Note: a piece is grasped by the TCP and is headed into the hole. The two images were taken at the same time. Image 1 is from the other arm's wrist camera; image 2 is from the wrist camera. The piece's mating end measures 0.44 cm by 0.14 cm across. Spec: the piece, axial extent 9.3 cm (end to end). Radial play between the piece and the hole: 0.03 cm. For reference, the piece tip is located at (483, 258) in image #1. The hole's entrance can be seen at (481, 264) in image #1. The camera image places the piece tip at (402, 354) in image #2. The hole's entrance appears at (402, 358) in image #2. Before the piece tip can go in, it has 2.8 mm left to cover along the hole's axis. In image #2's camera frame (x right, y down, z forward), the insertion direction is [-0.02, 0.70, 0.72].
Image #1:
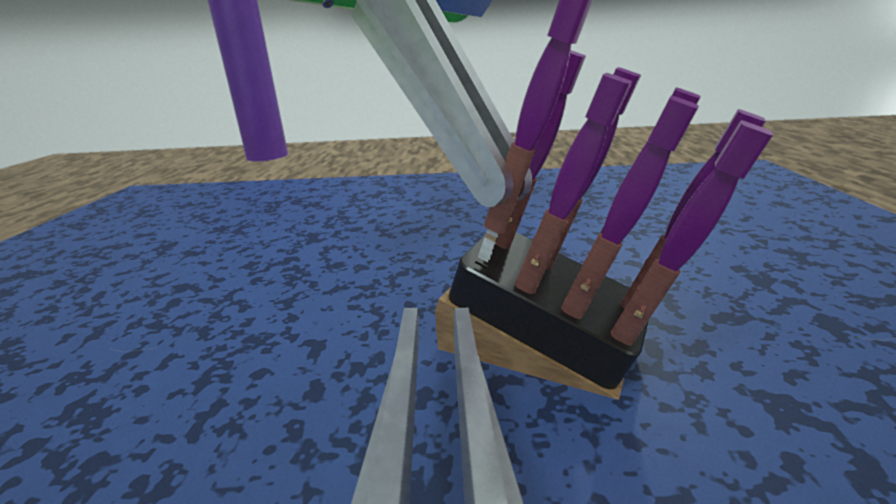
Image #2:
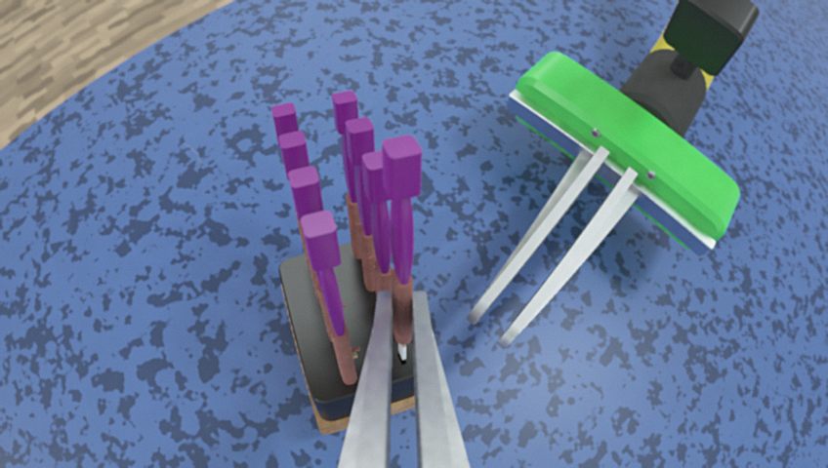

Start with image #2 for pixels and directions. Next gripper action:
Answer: It's lined up and straight, so push it straight in.

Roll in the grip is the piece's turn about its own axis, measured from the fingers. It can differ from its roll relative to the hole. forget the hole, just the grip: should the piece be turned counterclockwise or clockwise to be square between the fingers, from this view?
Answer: clockwise
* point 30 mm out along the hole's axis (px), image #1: (505, 197)
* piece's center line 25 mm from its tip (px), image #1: (503, 203)
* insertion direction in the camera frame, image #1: [-0.24, 0.80, 0.54]
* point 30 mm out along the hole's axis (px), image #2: (401, 314)
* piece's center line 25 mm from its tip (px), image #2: (402, 317)
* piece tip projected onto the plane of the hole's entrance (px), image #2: (402, 358)
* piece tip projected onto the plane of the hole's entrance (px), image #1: (481, 264)
